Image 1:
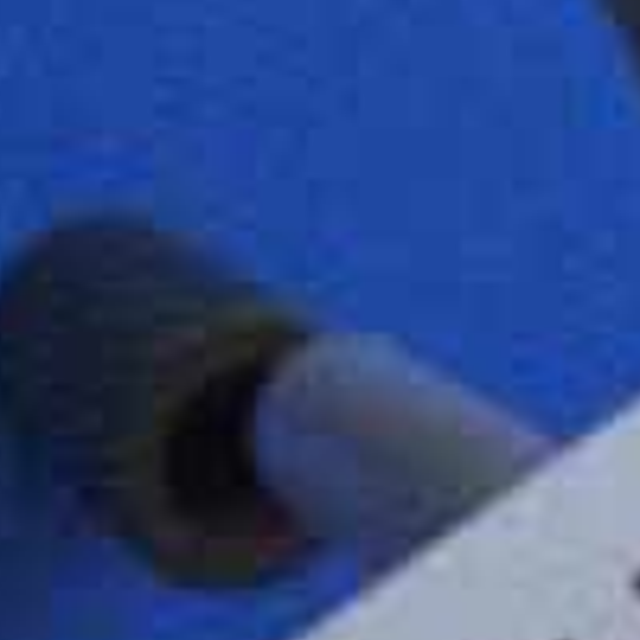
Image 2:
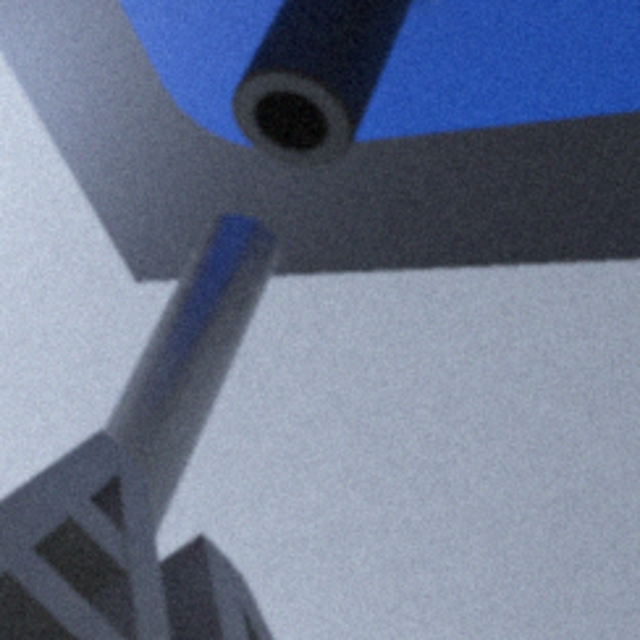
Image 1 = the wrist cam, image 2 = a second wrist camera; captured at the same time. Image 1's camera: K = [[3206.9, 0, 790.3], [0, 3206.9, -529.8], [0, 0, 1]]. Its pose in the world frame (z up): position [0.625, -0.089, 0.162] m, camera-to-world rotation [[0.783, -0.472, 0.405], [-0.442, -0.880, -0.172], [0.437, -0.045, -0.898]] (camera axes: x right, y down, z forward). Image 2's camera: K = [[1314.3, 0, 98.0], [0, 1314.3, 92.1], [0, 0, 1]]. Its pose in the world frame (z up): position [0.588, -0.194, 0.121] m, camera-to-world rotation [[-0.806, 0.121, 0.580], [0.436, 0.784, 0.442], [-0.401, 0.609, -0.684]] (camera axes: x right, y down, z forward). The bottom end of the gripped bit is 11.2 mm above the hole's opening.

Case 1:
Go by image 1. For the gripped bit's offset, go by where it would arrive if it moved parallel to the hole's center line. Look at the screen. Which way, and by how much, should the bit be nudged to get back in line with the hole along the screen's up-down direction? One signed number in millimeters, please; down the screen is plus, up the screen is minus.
+3.6 mm
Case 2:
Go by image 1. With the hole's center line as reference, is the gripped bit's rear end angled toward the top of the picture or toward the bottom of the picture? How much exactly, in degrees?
0°
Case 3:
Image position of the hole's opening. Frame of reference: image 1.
(246, 453)
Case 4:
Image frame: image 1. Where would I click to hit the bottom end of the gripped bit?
(336, 422)
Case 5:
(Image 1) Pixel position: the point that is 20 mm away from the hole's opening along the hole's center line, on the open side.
(415, 590)
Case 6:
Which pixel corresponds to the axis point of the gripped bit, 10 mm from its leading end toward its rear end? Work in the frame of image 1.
(428, 489)
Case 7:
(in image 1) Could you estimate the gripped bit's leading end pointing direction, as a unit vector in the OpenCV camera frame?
[-0.44, 0.04, 0.90]
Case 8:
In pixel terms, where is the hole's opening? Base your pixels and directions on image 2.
(290, 121)
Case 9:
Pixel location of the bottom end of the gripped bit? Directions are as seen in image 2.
(244, 237)
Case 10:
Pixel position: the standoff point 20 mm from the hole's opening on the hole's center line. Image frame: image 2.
(212, 284)
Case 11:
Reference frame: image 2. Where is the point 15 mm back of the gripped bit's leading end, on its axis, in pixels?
(179, 374)
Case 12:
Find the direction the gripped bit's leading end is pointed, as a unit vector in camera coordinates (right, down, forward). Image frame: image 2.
[0.40, -0.61, 0.68]
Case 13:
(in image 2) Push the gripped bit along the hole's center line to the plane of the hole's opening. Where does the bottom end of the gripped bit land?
(285, 151)
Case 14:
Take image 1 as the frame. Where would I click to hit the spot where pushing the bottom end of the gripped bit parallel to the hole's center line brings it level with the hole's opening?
(248, 359)
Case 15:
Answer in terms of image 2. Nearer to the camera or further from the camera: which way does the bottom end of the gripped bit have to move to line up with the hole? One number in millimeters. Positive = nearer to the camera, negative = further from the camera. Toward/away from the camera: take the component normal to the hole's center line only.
3.6
